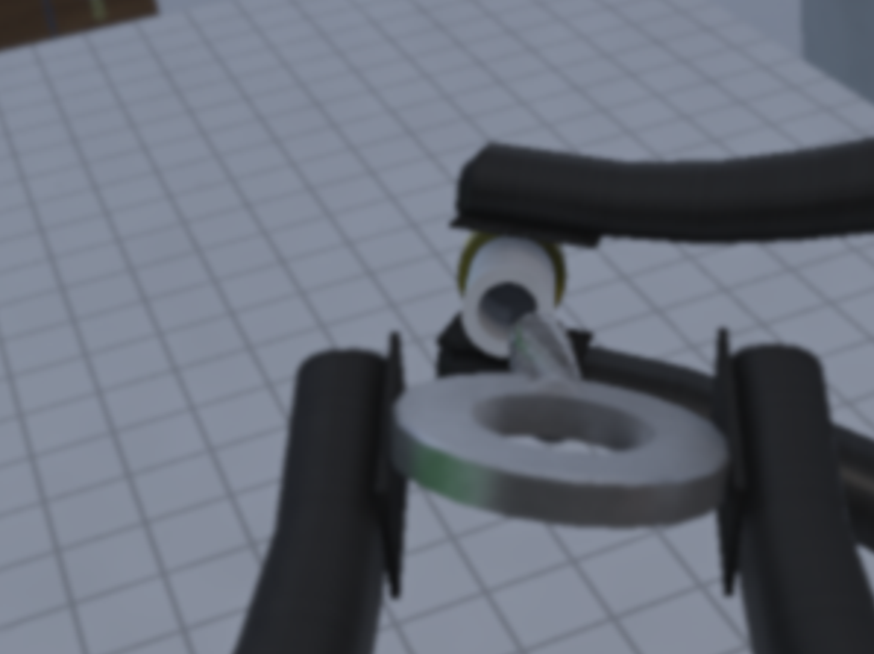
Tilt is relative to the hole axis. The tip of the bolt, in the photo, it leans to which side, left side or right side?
left
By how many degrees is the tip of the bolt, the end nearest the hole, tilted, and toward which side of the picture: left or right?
3.5° to the left
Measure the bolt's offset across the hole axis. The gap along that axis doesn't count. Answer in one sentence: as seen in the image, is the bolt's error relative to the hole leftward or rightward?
Its error is rightward.
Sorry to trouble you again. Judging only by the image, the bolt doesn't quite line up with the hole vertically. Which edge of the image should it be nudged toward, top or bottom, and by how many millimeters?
Bottom, 1.0 mm
